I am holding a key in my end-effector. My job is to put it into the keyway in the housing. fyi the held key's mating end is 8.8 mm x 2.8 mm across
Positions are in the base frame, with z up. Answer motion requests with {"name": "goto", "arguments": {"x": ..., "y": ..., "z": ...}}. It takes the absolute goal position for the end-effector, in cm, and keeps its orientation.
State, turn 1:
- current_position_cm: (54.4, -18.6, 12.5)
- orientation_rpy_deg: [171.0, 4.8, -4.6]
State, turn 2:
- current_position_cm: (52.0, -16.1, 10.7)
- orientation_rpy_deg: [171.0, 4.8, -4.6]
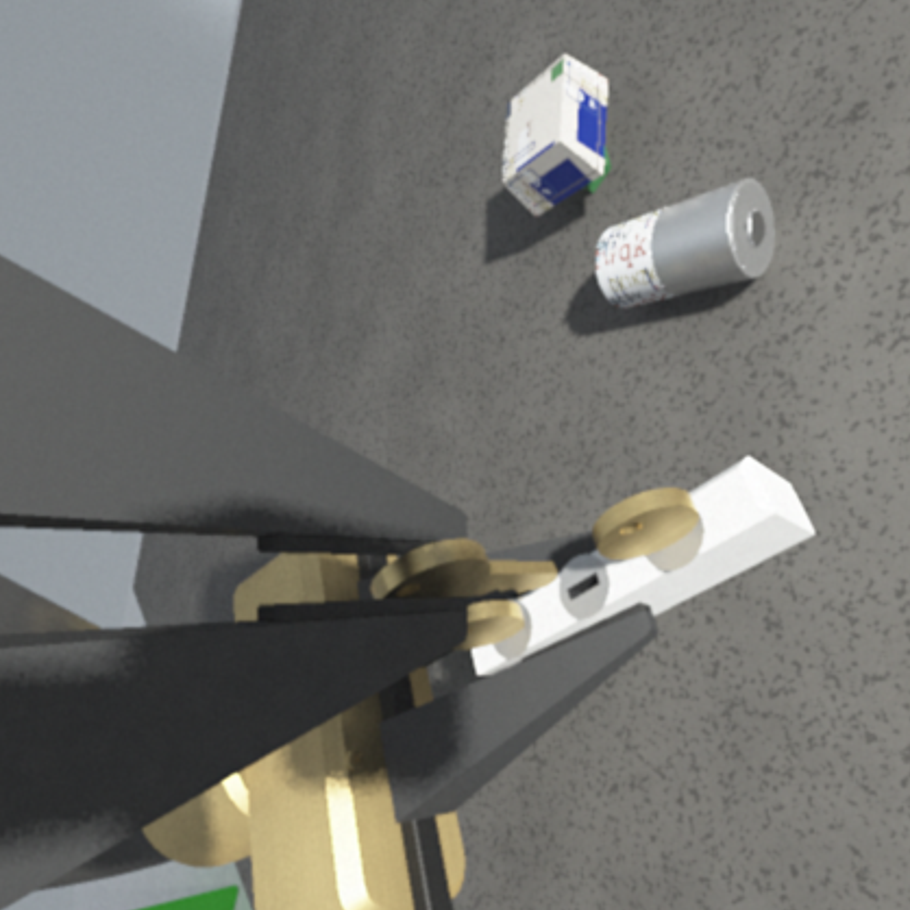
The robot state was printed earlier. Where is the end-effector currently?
(52.0, -16.1, 10.7)

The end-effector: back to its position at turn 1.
{"name": "goto", "arguments": {"x": 54.4, "y": -18.6, "z": 12.5}}
